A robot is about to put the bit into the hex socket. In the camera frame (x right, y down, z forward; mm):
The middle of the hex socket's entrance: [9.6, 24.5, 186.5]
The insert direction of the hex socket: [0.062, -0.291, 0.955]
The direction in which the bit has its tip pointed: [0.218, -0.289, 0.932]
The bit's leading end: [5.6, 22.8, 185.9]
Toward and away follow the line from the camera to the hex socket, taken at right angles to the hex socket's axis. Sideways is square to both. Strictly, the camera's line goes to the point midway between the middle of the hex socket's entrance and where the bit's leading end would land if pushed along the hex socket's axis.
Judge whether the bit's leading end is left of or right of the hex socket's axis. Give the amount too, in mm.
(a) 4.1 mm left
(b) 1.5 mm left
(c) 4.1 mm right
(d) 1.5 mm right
a
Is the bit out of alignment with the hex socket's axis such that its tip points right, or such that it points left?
Right
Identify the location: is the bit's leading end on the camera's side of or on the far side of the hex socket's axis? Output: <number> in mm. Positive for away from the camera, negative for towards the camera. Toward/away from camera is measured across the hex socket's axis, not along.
-1.6
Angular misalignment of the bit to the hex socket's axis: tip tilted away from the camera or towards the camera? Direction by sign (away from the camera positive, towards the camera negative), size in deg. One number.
-1
